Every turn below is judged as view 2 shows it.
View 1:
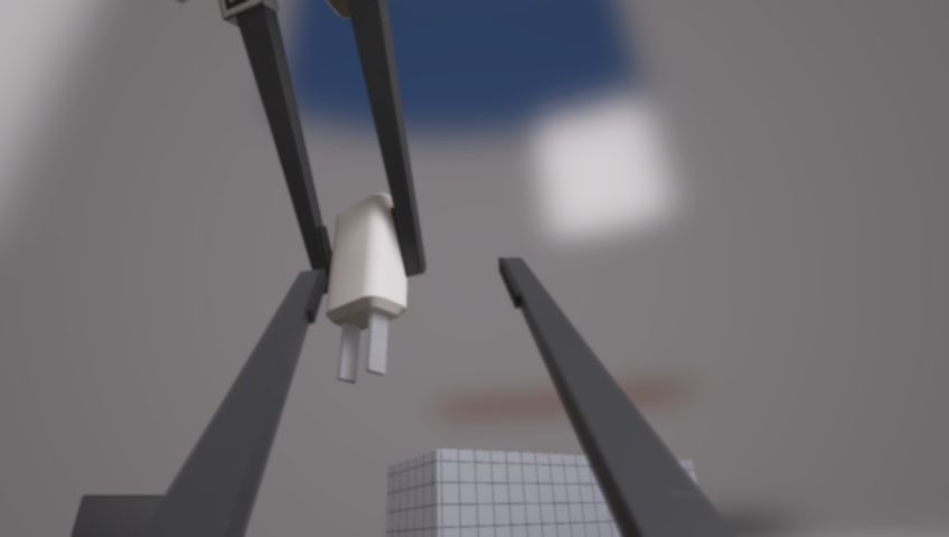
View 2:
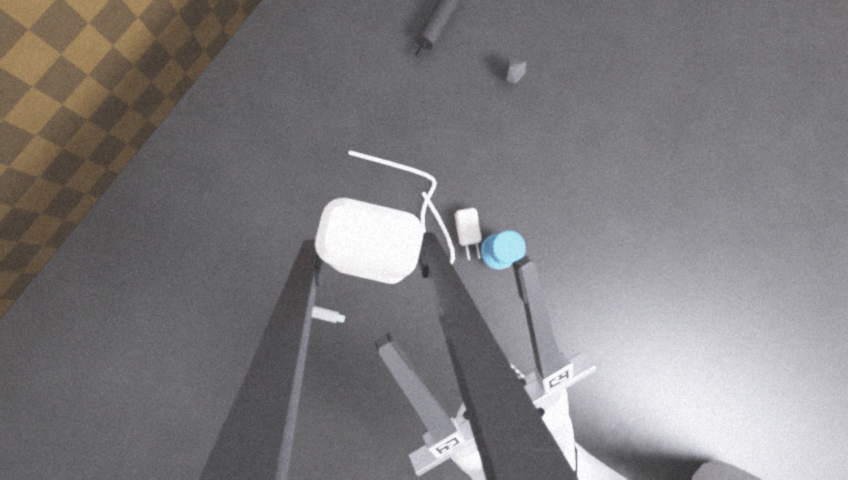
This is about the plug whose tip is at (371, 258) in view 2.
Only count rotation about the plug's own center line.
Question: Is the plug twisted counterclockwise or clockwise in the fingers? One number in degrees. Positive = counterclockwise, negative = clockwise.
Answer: -17
